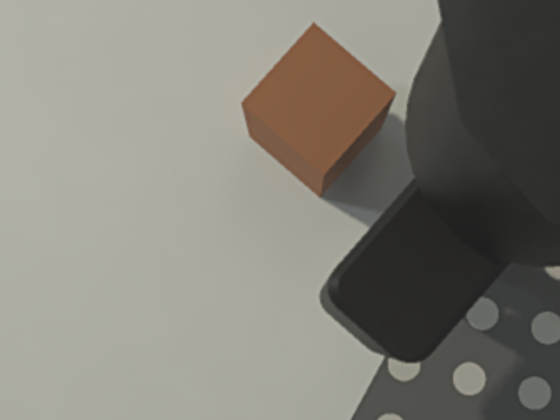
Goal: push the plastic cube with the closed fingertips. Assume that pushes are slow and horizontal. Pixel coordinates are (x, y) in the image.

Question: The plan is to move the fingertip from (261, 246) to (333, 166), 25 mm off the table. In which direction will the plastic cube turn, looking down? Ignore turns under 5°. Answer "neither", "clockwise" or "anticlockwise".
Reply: anticlockwise
